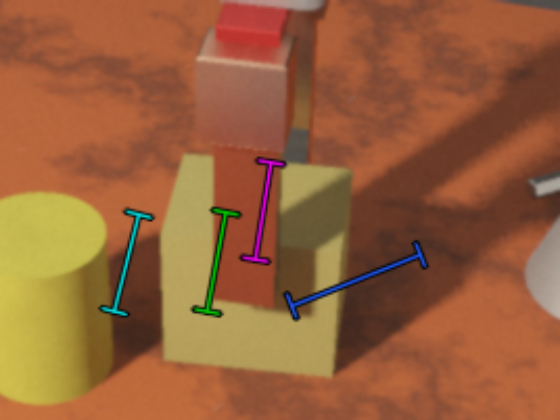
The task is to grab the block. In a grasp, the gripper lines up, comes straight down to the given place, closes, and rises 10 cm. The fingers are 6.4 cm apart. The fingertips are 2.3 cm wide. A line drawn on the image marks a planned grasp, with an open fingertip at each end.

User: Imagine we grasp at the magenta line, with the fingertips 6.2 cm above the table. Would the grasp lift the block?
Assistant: Yes
